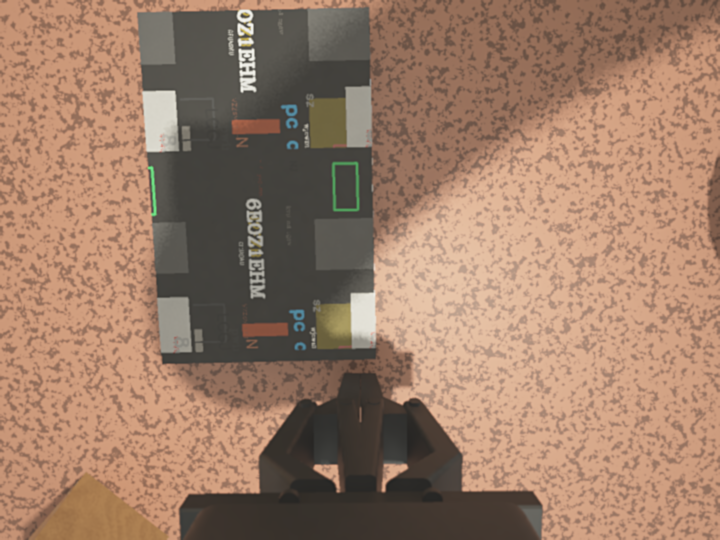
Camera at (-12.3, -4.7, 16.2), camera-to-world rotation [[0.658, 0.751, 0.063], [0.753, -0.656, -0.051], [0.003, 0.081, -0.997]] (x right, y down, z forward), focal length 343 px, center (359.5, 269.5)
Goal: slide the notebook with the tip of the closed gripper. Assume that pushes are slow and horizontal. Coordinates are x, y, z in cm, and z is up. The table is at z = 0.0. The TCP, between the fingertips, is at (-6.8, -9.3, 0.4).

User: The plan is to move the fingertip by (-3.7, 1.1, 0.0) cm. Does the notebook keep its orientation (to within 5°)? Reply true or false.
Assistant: true
